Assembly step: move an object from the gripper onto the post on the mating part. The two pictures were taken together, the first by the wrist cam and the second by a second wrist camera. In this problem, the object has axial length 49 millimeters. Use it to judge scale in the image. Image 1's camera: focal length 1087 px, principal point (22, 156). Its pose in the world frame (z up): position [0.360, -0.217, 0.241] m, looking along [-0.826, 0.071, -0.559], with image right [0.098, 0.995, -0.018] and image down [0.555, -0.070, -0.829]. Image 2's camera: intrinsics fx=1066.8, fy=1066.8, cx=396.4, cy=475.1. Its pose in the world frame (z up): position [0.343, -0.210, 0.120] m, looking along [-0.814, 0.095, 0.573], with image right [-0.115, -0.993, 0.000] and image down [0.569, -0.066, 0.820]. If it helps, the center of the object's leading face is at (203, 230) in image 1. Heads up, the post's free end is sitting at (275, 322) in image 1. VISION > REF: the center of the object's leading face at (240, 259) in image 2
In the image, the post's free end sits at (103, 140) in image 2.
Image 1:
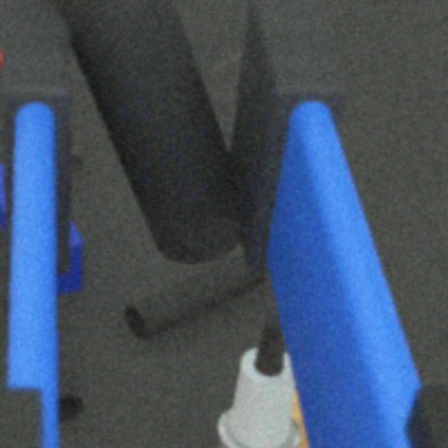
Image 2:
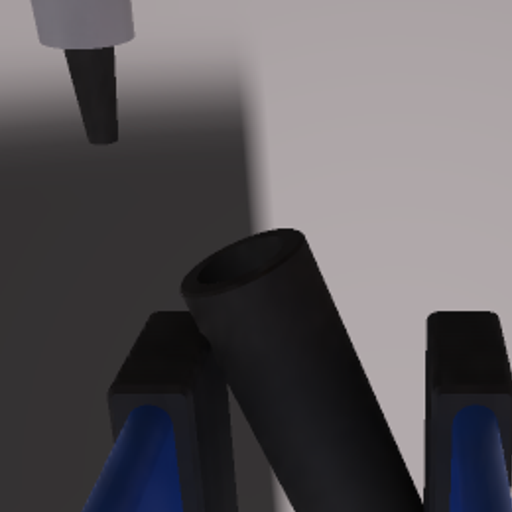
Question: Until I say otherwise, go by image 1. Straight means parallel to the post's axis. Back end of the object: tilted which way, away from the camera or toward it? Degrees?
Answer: Toward the camera, 7°
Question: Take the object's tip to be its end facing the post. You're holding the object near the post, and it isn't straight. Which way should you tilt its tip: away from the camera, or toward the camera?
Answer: toward
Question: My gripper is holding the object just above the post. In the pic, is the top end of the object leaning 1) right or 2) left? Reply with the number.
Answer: 2
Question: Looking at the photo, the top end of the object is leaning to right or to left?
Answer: left
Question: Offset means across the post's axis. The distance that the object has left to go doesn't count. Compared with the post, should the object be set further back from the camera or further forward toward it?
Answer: Further forward
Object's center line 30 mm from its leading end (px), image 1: (125, 30)
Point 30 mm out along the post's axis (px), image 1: (305, 120)
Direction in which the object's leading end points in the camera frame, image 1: [0.37, 0.75, 0.54]
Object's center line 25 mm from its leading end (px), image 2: (346, 480)
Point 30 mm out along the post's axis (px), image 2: (152, 454)
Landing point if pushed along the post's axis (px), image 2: (228, 126)
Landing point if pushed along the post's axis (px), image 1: (196, 302)
